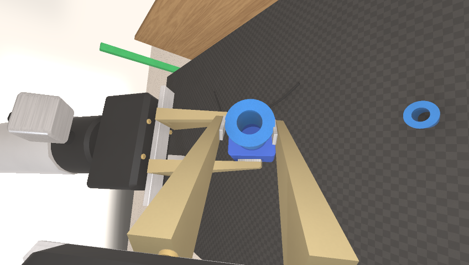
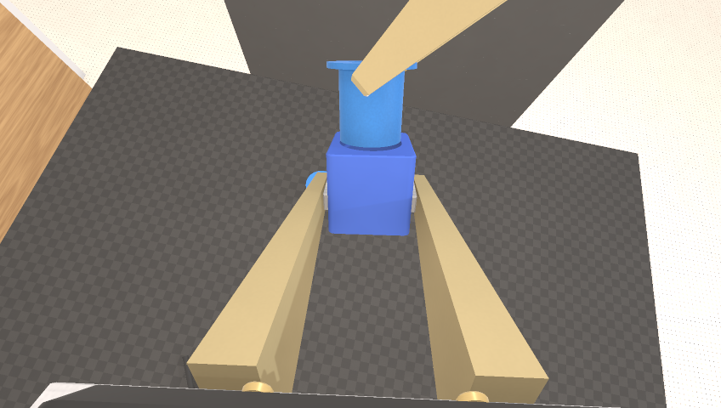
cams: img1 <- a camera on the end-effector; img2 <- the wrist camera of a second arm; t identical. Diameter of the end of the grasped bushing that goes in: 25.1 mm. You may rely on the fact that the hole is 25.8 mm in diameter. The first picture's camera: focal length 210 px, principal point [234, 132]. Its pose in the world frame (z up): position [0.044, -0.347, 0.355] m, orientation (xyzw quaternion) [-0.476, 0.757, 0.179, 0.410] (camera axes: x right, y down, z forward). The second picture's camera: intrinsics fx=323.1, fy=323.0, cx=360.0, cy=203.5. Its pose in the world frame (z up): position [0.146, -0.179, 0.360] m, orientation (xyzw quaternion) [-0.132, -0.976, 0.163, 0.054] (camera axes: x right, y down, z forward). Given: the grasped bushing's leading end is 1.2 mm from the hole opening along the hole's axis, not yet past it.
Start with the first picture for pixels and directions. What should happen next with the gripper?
It's lined up and straight, so guide it straight in.
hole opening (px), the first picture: [251, 134]
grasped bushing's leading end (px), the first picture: [251, 134]
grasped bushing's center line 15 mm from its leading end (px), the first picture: [250, 128]
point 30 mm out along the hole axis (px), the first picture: [249, 123]
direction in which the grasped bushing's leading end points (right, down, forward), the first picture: [0.13, 0.28, 0.95]
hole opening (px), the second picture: [370, 142]
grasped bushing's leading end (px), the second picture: [370, 139]
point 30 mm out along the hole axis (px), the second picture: [372, 63]
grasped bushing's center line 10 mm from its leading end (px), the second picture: [370, 114]
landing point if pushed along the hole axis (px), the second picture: [370, 142]
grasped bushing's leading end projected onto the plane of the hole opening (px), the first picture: [251, 134]
